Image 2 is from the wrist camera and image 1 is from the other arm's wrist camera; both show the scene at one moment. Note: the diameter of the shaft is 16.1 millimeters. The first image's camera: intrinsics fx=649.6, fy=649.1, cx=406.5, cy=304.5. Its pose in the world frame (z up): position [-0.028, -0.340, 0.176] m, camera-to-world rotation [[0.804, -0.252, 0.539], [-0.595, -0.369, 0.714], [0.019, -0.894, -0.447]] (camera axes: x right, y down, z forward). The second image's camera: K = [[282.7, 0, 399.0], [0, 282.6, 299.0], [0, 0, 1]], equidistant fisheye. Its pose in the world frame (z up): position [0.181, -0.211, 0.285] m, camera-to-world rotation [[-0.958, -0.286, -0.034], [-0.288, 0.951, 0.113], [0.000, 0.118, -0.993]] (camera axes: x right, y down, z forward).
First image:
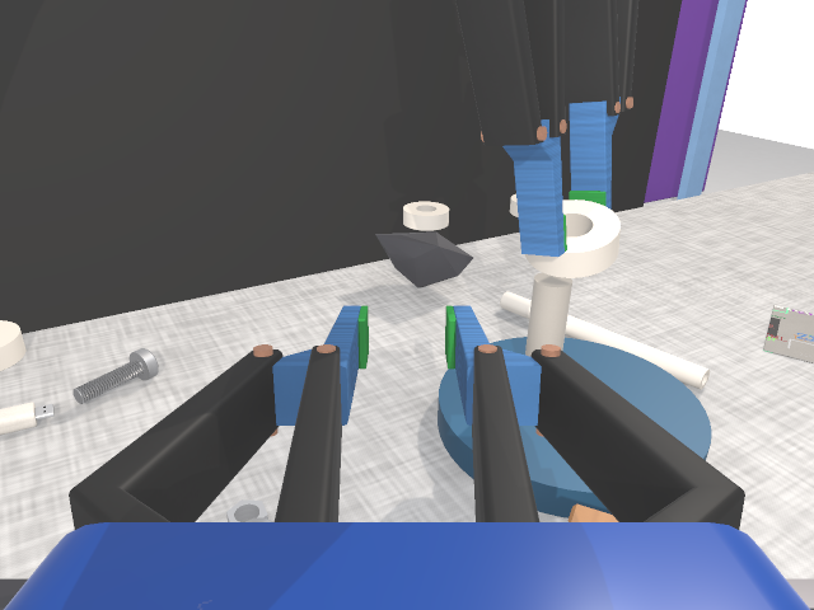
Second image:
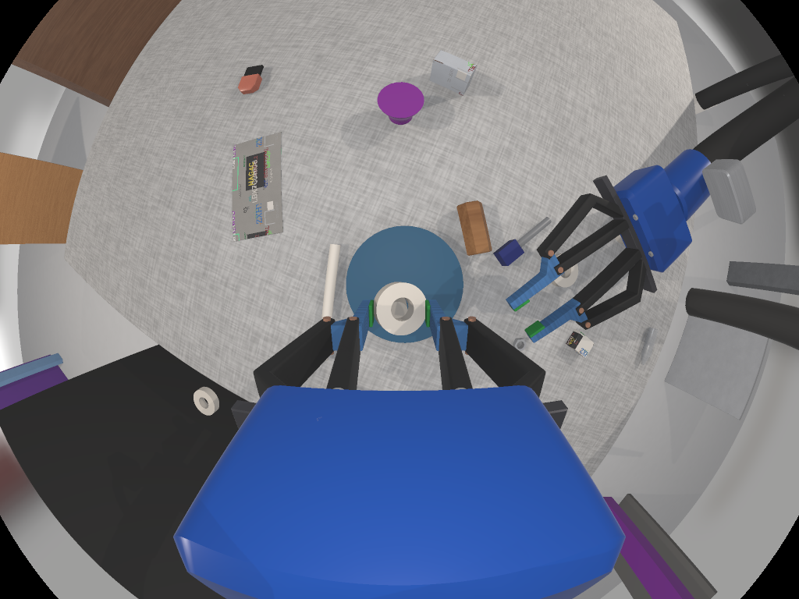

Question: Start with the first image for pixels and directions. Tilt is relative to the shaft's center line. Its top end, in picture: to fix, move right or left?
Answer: right

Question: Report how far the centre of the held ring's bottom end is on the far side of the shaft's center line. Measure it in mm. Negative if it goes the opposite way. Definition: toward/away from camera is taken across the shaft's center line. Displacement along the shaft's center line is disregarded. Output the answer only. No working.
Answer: -2.2

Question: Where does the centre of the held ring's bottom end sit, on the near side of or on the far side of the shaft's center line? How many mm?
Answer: near side, 2.2 mm

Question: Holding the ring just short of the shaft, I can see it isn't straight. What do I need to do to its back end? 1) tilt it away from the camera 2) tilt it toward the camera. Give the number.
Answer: 1

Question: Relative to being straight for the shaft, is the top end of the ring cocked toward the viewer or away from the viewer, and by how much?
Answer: Toward the viewer, 16°
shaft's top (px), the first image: (553, 279)
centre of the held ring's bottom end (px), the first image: (570, 250)
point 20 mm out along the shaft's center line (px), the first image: (559, 235)
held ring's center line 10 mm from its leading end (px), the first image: (571, 230)
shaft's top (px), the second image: (397, 311)
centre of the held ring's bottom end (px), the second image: (397, 307)
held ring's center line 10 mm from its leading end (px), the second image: (401, 308)
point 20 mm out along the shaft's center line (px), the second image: (397, 316)
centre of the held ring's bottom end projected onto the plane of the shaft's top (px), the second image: (397, 304)
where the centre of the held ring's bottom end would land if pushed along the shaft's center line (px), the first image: (566, 283)

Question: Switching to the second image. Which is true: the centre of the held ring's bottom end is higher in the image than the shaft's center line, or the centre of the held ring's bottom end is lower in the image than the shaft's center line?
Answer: higher

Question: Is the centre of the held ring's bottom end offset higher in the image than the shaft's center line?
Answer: yes
